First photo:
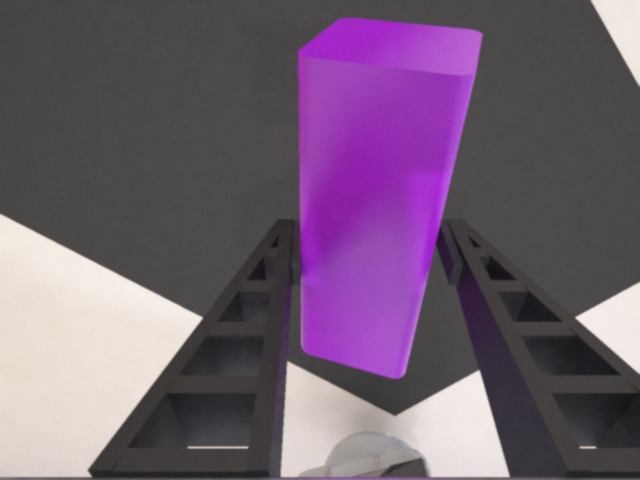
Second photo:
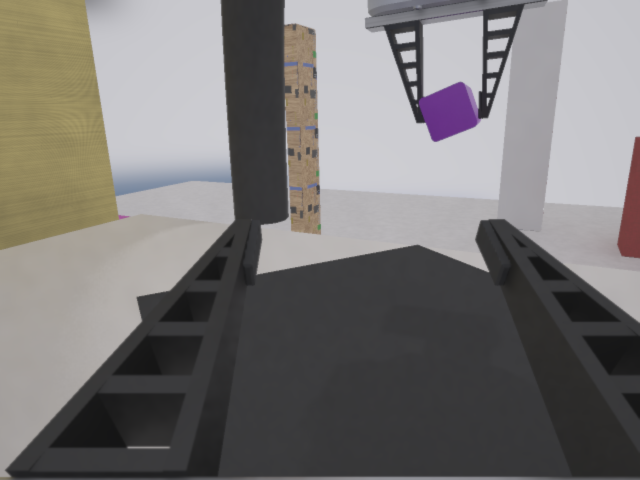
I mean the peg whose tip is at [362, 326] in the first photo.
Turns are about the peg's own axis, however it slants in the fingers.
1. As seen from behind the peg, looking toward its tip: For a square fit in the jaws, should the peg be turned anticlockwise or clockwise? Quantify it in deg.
Anticlockwise, 18°
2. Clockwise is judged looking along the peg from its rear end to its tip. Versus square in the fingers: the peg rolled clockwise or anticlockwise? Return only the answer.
Clockwise
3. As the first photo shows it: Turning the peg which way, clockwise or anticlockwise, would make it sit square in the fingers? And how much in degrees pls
Anticlockwise, 18°
